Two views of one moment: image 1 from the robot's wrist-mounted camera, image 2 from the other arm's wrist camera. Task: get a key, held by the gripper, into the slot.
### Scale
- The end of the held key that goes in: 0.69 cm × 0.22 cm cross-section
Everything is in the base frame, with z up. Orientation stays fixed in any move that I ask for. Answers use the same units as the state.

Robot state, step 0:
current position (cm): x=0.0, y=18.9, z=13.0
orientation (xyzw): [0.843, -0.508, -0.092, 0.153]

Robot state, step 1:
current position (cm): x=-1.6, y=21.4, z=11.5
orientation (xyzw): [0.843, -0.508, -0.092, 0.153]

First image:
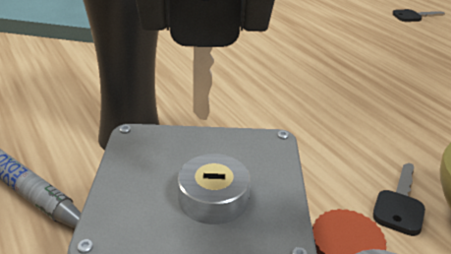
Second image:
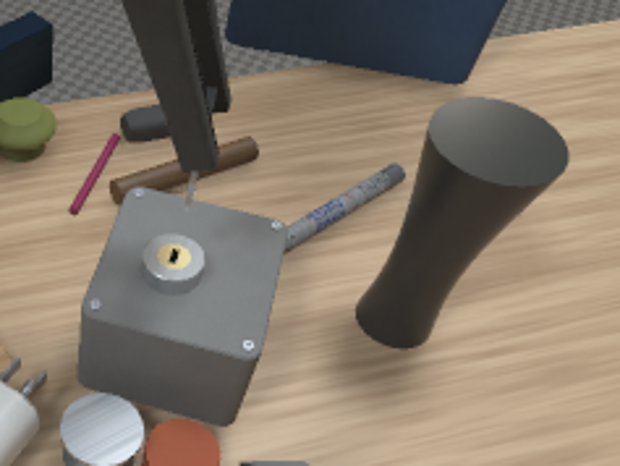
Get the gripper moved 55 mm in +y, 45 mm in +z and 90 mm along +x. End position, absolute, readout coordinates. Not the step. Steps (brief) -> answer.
Now at x=-1.6, y=21.4, z=11.5
Move by x=9.0, y=5.5, z=4.5
x: -1.6 + 9.0 = 7.4
y: 21.4 + 5.5 = 26.9
z: 11.5 + 4.5 = 16.0
Final answer: x=7.4, y=26.9, z=16.0
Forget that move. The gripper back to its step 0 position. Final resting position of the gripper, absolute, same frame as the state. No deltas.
x=0.0, y=18.9, z=13.0
